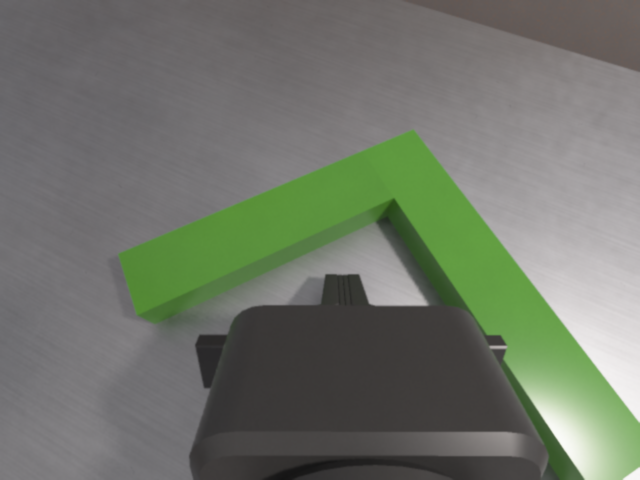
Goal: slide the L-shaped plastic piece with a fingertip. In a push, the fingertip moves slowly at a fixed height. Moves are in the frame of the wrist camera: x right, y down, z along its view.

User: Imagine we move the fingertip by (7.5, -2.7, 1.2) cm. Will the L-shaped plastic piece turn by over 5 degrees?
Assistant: No.

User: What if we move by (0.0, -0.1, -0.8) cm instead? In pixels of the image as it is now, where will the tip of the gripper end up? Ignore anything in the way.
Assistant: (343, 283)

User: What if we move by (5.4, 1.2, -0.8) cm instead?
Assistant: (471, 313)
